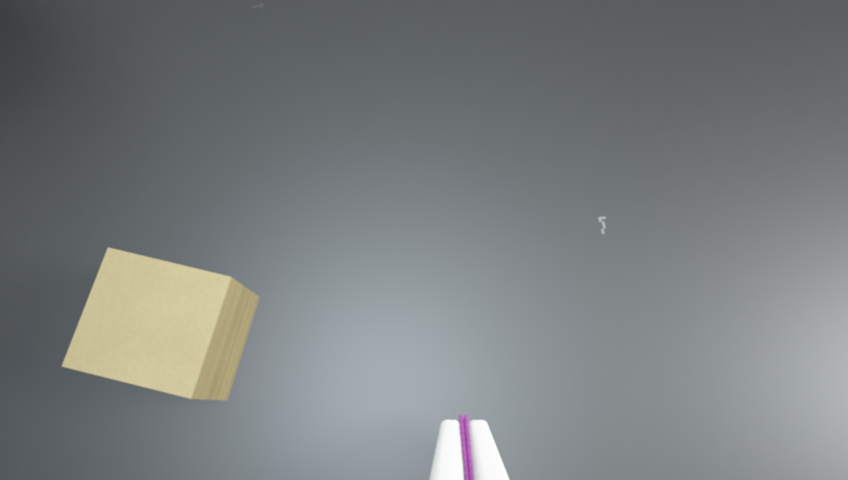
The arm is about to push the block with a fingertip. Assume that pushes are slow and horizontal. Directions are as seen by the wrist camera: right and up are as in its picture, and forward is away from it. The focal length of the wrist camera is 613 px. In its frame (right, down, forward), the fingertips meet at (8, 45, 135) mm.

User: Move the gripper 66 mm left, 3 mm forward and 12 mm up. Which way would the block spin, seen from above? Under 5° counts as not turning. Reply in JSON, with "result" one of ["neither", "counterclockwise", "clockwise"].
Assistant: {"result": "clockwise"}
